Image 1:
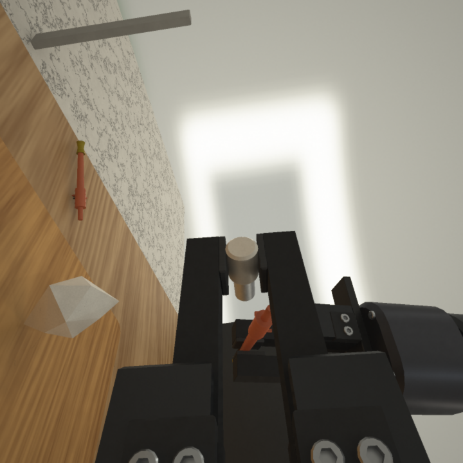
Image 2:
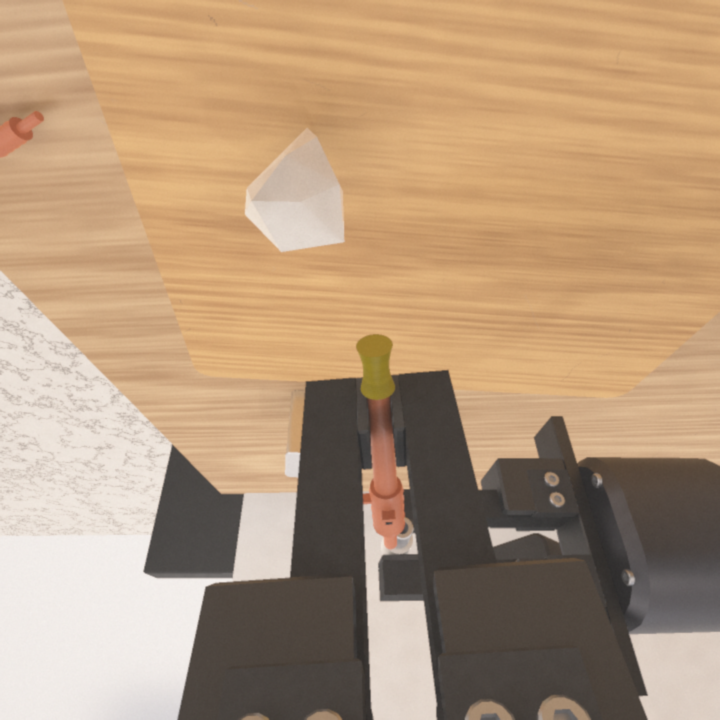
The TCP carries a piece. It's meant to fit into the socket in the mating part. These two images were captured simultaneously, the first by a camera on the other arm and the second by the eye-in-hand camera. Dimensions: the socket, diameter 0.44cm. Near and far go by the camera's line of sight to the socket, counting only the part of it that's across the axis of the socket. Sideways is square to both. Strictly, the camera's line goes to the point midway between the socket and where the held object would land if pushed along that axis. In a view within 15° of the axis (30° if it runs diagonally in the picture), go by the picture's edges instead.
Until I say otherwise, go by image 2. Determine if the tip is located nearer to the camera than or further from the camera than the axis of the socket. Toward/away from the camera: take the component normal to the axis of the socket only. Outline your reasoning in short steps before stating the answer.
Image 2: tip at (390,543), socket at (402,527)
Image 1: tip at (271,308), socket at (245,293)
Let g be the gap along the axis, d the offset away from image 2's camera, and s the offset to the right in image 2
s ≈ -1.8 mm
In image 2 it looks -5.3 mm out along the axis: 0.31 g + 0.95 d + 0.02 s = -5.3
In image 1 it looks 7.3 mm out along the axis: 0.57 g + 0.33 d + 0.75 s = 7.3
Solving: g = 22.7 mm, d = -12.9 mm
=> Nearer
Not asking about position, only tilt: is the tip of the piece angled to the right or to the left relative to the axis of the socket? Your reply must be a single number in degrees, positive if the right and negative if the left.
12
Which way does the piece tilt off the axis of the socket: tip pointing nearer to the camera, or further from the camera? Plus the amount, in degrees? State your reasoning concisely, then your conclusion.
Tip at (390,543)
50 mm back along its center line: (381,426)
If it were straight, that would be at (412,476)
The difference has a component of 39.2 px further from the camera
At about 4.21 px/mm, that's 39.2 / 4.21 = 9.3 mm
Its tail end leans asin(9.3 / 50) = 11° that way, so its tip points nearer to the camera
=> Nearer, 11 degrees
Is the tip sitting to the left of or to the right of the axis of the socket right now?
Left
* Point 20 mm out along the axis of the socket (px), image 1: (246,320)
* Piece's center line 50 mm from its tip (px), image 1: (246,347)
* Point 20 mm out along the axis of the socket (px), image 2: (409,507)
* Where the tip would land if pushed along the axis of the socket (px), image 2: (384,562)
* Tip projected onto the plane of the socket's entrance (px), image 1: (272,276)
